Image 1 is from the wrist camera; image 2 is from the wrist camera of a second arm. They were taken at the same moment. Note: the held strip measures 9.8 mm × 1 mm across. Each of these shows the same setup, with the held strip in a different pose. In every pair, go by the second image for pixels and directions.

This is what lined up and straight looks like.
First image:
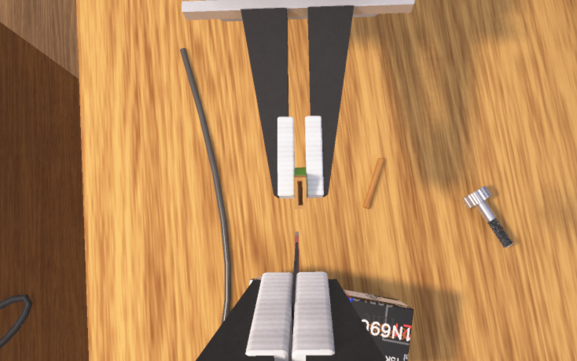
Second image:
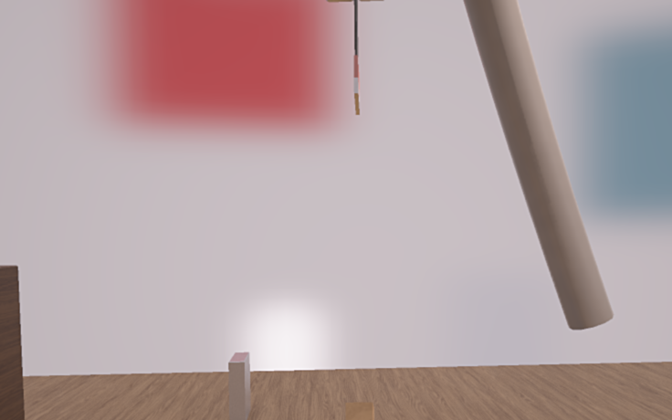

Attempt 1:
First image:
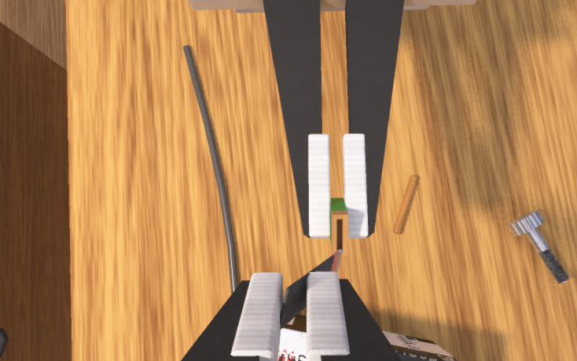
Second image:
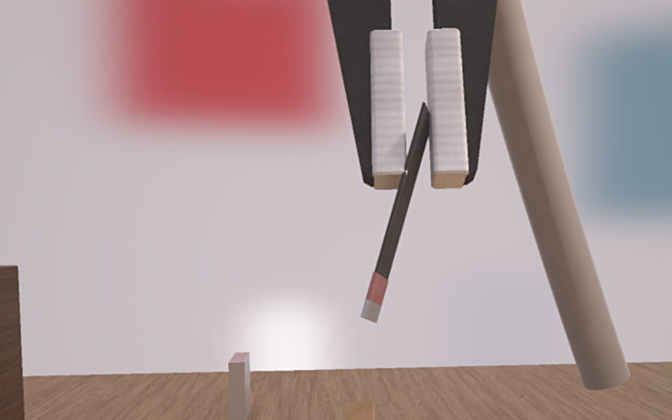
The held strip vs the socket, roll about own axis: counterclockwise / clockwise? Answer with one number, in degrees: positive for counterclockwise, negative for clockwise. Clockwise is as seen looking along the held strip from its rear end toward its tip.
-14

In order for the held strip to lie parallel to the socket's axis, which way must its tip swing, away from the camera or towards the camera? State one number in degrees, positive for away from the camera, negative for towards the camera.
-10

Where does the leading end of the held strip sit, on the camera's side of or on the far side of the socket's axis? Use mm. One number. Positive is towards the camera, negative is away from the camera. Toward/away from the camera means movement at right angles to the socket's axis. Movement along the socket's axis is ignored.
-3.3

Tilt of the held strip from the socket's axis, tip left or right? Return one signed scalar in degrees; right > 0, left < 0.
-17

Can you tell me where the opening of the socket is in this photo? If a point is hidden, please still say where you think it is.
[360, 404]

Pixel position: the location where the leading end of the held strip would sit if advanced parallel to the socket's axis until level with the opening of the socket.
[370, 405]

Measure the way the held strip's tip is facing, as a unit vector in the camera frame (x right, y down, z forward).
[-0.27, 0.96, -0.10]

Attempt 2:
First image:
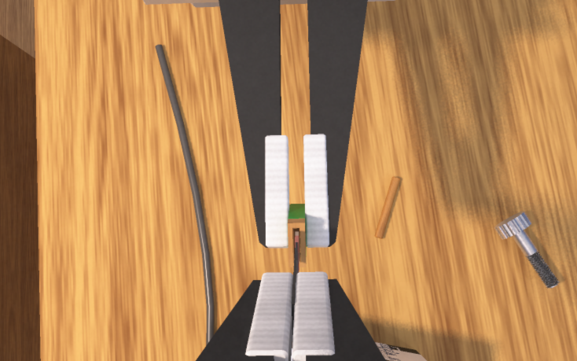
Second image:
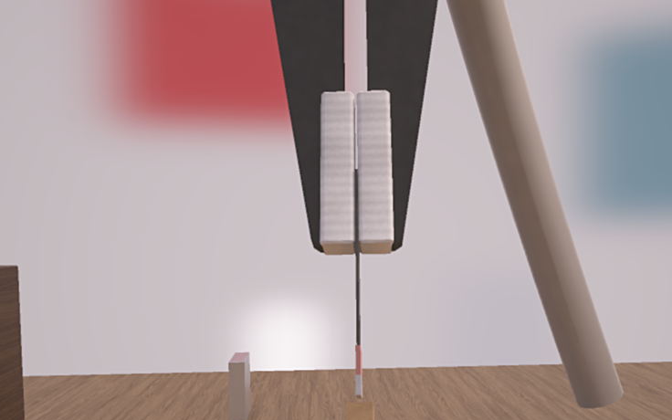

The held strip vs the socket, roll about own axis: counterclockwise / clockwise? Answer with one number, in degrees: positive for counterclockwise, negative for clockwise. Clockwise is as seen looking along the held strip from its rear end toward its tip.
0

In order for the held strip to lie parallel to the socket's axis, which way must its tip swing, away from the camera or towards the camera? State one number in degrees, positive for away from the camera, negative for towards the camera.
0

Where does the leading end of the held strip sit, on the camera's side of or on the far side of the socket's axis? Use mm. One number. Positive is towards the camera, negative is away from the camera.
0.0

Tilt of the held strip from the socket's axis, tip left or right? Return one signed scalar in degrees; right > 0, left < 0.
0

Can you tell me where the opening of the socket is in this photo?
[360, 404]

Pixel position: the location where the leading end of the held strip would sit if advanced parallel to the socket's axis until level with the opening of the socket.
[359, 404]

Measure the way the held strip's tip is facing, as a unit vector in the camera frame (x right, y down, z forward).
[0.01, 0.96, -0.28]

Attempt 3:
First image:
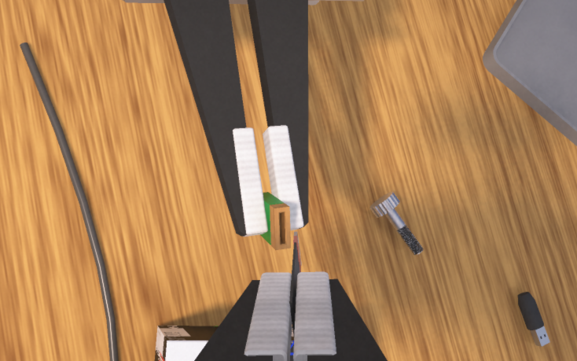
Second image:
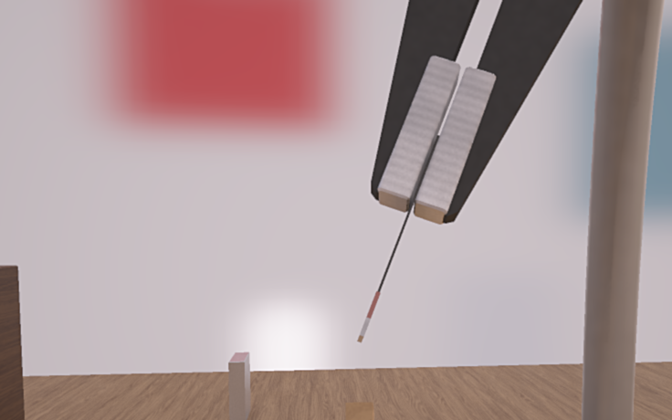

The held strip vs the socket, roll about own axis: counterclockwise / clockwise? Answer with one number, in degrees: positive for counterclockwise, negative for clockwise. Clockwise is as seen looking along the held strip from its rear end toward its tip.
+6

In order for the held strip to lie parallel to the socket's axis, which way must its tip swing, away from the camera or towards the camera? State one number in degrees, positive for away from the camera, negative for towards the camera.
-1

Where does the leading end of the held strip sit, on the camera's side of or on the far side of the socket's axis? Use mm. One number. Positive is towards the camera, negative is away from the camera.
-1.9

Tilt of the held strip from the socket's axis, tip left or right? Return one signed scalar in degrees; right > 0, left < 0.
-22

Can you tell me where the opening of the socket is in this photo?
[360, 404]

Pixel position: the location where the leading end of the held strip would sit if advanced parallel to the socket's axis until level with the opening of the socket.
[361, 405]

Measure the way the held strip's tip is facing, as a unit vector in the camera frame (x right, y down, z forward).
[-0.35, 0.90, -0.25]

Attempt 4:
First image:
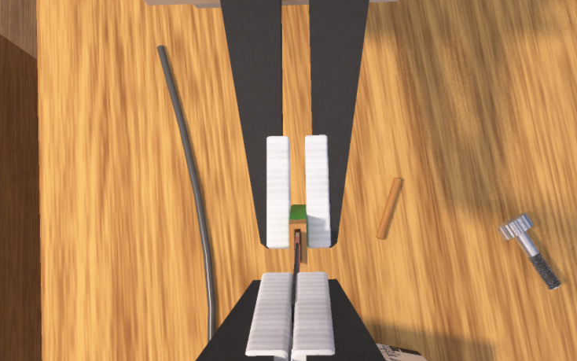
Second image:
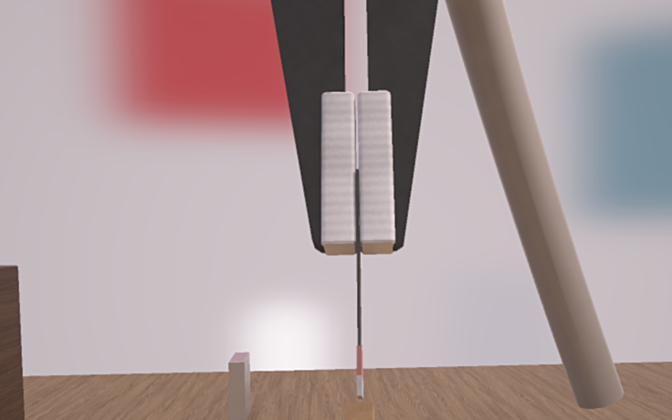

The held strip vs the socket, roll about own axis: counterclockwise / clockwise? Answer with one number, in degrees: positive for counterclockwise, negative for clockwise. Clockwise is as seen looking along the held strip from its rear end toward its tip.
0

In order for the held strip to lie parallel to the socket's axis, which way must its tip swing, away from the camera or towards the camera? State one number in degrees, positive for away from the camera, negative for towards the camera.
0

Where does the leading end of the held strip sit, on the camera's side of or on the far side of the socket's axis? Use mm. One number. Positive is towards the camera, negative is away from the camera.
0.0

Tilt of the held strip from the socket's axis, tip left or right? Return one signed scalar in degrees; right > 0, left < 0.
0

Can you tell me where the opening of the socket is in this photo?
[360, 404]

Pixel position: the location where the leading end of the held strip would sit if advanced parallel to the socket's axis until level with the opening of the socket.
[360, 404]

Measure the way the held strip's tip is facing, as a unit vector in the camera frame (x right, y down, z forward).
[0.01, 0.96, -0.27]

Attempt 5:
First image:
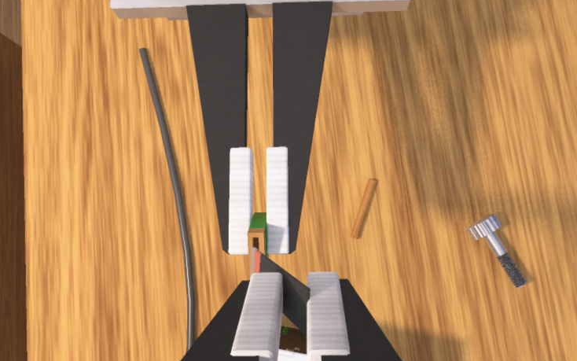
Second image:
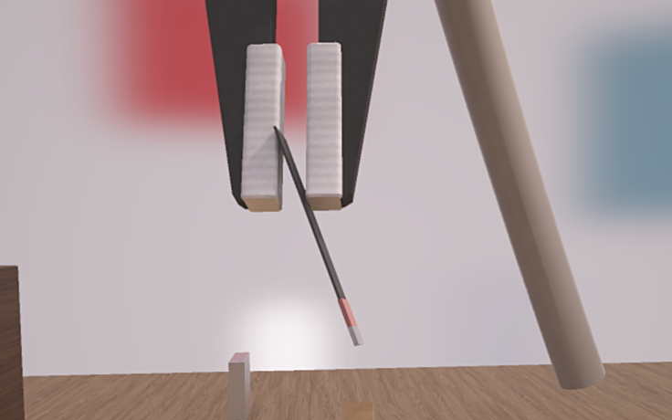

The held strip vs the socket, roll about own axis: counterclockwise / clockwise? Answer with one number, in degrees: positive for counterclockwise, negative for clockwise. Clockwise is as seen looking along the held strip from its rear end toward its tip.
-6

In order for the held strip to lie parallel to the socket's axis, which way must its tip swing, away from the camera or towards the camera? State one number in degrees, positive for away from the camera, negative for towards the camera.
-8

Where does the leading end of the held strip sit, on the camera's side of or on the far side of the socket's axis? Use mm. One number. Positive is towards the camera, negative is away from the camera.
+1.5

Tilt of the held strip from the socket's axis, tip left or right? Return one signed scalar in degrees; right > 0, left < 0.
+20

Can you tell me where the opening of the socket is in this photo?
[360, 404]

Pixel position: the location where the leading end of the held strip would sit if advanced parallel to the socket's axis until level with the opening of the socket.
[360, 404]

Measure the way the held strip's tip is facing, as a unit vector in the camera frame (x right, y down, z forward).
[0.36, 0.93, -0.12]
